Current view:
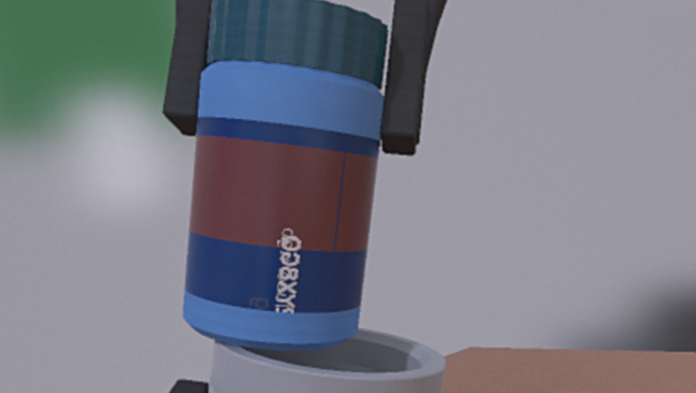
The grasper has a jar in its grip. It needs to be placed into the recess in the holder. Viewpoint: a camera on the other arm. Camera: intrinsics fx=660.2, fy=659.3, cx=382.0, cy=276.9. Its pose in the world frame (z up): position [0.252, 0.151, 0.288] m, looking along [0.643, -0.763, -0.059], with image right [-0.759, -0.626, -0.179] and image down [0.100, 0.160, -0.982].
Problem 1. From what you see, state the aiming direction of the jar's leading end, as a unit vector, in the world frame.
[0.28, 0.12, -0.95]
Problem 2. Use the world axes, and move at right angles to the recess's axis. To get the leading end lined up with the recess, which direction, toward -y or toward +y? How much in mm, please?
6.5 mm -y
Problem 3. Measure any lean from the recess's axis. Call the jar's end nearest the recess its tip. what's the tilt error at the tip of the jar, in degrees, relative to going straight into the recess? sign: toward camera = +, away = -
-2.2°
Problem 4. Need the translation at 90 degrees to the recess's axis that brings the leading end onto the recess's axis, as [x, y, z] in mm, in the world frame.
[-11.9, -6.5, -4.4]
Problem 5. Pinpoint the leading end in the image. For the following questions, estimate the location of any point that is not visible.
(271, 329)
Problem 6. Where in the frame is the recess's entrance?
(332, 345)
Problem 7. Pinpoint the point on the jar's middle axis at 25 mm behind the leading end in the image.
(282, 216)
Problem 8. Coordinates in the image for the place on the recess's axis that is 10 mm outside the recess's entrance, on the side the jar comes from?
(338, 299)
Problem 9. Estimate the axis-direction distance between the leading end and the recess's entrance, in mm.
1.3
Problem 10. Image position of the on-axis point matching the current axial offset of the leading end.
(333, 339)
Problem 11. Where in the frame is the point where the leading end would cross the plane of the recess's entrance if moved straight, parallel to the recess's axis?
(270, 334)
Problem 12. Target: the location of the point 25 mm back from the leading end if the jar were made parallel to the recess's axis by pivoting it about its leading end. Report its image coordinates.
(284, 216)
